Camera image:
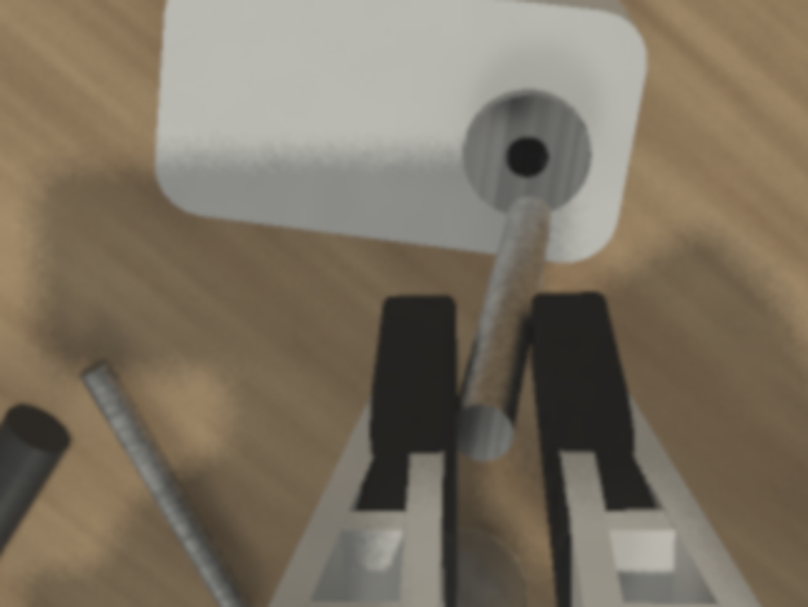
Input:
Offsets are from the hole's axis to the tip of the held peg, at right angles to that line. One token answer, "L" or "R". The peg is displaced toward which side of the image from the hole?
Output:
L
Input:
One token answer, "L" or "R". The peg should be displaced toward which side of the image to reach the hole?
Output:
R
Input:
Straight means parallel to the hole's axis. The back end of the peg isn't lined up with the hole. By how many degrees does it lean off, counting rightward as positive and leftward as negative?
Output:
-7°
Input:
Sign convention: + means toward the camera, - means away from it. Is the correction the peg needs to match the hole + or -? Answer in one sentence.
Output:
The correction is -.
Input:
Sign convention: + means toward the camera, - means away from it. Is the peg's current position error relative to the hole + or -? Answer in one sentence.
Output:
The error is +.
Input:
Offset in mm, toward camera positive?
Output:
1 mm
